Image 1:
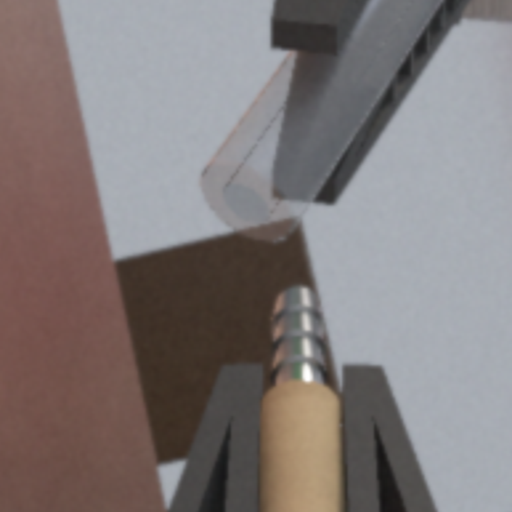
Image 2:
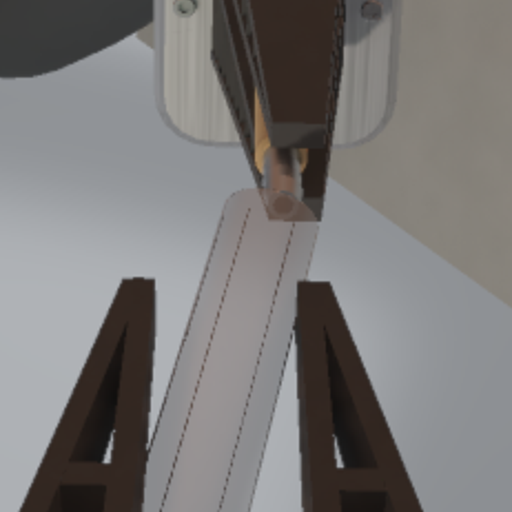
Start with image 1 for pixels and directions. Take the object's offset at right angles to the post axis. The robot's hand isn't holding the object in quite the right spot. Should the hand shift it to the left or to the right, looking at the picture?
It should shift it to the right.

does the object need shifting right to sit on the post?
yes

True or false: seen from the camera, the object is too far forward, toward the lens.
True

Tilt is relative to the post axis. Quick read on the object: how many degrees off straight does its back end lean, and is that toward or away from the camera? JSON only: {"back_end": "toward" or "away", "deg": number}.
{"back_end": "toward", "deg": 15}

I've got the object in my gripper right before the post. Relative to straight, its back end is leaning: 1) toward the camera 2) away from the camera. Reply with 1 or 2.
1

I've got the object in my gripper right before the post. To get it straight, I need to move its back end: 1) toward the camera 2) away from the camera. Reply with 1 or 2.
2

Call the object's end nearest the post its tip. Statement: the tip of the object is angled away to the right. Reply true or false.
false

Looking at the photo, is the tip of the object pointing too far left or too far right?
It's pointing too far left.
